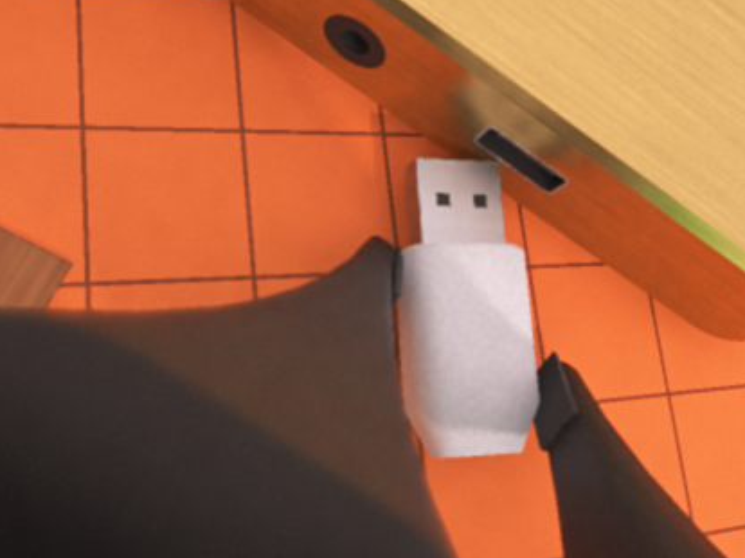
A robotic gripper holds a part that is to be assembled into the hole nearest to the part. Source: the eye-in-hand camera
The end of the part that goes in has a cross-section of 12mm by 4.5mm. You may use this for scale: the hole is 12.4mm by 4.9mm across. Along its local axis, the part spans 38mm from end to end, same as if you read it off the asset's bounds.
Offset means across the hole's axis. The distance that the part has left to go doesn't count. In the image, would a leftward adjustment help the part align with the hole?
No

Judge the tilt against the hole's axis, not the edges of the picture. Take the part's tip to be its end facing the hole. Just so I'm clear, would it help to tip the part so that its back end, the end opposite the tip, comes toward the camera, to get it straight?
Yes

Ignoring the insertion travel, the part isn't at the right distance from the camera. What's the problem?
It's too far from the camera.

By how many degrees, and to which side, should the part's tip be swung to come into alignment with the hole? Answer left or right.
33 degrees, right
